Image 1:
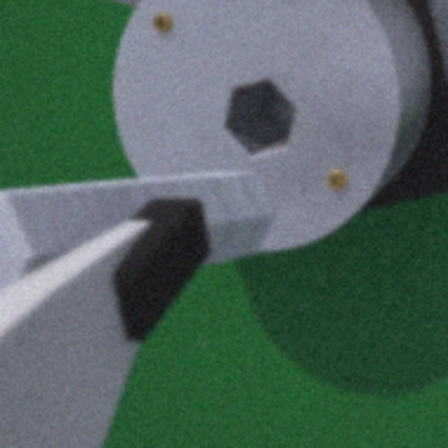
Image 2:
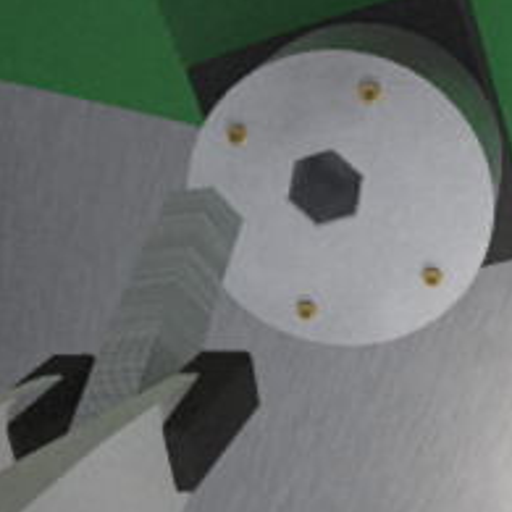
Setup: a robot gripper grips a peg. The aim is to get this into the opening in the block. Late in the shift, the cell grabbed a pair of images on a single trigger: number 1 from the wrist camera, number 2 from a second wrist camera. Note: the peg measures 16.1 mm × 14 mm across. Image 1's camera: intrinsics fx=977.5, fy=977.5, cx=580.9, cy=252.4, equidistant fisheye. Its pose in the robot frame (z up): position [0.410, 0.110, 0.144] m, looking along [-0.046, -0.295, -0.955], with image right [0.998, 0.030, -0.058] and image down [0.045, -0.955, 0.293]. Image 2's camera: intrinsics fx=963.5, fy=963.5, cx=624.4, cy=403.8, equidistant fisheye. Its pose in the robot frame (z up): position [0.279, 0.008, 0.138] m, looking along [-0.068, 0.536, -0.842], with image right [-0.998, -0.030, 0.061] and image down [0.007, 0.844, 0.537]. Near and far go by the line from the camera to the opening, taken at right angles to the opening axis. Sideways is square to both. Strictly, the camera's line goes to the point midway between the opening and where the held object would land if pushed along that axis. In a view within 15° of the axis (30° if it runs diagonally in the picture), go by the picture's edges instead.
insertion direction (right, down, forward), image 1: [0.06, -0.29, 0.95]
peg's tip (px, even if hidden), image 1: (238, 212)
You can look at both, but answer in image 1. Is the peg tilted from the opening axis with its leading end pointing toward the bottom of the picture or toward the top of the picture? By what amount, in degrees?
11° down
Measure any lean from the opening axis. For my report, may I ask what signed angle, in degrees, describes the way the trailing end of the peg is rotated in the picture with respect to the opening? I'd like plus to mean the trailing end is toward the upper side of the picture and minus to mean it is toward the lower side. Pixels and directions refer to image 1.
+11°
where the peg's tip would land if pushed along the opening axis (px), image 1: (312, 162)
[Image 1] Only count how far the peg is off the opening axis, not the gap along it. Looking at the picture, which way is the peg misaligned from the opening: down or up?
Down
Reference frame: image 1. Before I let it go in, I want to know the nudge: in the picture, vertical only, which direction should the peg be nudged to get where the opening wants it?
Up
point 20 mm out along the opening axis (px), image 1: (221, 135)
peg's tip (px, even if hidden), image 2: (200, 222)
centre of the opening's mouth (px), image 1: (258, 118)
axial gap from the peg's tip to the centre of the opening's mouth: 41.7 mm
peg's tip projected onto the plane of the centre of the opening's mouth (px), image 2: (264, 148)
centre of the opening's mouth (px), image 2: (323, 188)
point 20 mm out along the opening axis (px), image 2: (301, 223)
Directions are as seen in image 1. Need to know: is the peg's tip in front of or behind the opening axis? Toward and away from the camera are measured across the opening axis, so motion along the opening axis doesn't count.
in front
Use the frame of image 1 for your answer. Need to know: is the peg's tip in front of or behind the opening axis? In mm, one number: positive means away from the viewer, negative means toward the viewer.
-6.4
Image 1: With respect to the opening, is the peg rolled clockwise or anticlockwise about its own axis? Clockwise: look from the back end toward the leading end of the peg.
clockwise
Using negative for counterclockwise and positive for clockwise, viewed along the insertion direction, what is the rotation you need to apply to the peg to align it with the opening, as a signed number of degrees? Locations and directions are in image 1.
-13°
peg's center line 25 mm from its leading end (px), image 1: (163, 224)
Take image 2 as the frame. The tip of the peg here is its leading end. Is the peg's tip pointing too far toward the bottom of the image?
No
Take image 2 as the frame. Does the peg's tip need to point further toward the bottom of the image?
Yes
